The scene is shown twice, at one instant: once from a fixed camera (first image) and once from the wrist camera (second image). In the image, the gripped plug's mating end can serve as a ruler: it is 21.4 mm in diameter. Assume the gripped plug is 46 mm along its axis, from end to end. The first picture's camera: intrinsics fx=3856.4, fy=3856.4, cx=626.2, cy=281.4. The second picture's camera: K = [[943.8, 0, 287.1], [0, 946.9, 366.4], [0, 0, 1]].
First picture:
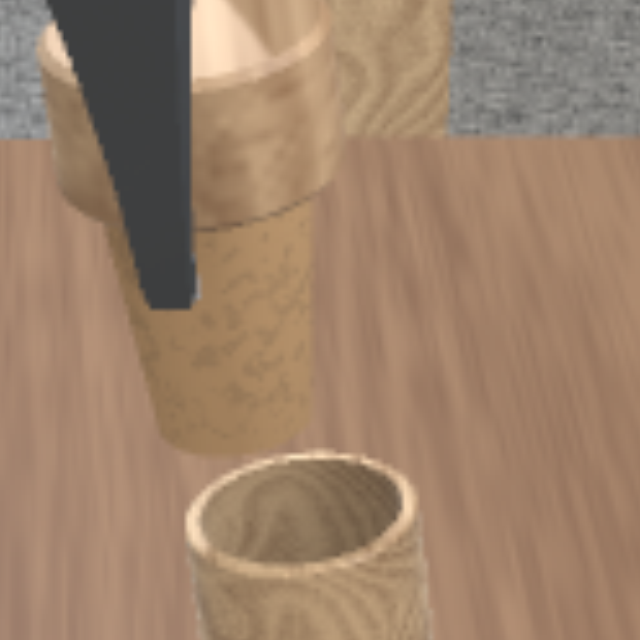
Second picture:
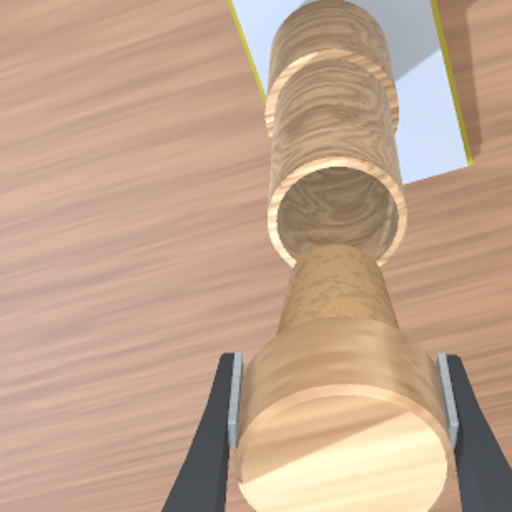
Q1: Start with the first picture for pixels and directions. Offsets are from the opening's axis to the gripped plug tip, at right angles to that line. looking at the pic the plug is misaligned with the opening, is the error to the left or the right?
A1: to the left

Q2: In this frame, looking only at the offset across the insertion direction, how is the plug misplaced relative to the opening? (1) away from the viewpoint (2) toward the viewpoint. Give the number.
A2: 1

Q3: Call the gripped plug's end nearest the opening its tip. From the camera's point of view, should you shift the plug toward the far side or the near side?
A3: The near side
